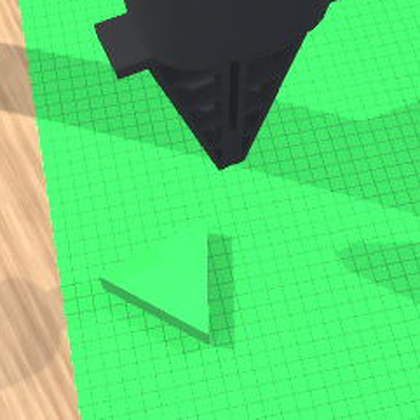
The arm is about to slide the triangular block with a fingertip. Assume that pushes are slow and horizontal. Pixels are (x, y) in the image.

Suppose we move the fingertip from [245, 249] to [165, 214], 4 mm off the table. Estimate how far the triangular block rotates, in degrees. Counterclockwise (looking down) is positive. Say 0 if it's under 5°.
42
